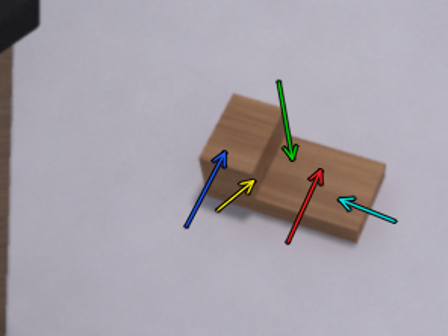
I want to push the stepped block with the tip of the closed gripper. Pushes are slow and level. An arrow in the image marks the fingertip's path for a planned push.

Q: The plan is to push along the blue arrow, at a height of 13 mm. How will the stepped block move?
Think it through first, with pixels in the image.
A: The push goes from (186, 226) to (224, 152).
In the image, it goes mostly up.
The center of mass is at (276, 167).
The push's line passes left of the center of mass.
Pushing up, left of the center of mass, turns it clockwise.
Answer: It slides, and turns clockwise by about 40° (seen from above).
